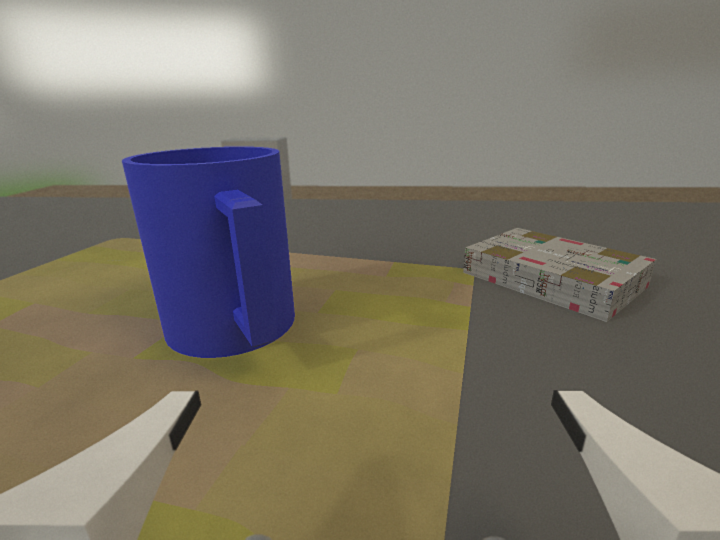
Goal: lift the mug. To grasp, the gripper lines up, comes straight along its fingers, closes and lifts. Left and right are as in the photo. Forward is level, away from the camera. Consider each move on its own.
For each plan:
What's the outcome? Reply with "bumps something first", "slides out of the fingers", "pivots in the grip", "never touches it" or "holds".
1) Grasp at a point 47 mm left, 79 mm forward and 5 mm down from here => holds
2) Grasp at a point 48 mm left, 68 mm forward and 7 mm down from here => slides out of the fingers
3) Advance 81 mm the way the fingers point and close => bumps something first
